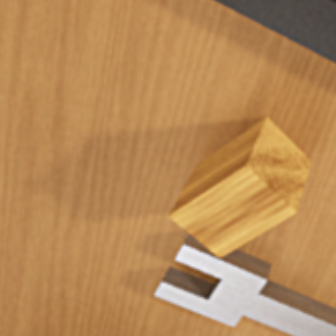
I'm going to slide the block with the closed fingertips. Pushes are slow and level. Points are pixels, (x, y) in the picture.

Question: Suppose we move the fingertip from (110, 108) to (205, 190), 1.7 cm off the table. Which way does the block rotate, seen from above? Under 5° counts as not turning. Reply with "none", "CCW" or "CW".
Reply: CCW
